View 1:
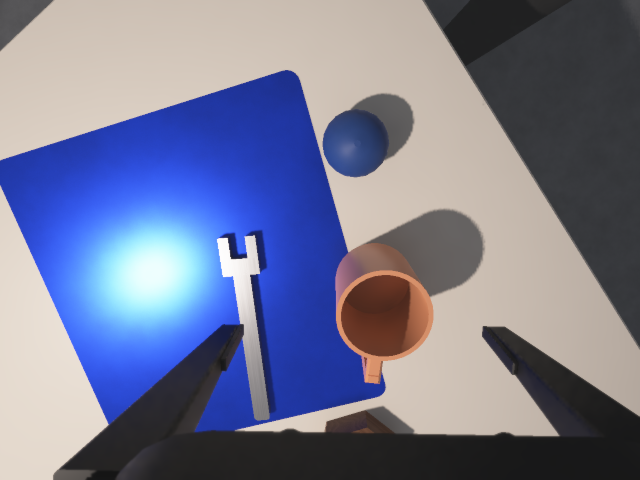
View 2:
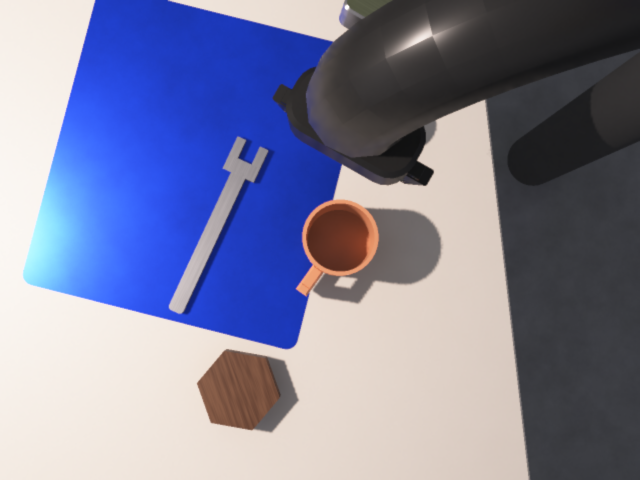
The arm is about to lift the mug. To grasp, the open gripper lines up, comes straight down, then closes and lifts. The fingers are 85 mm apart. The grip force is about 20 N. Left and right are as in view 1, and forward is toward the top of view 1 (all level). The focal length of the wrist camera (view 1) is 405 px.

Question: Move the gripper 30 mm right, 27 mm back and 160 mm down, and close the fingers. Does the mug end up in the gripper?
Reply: No.

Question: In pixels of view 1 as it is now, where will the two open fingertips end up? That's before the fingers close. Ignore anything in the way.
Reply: [330, 271] and [443, 271]

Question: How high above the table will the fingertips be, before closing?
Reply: 62 mm
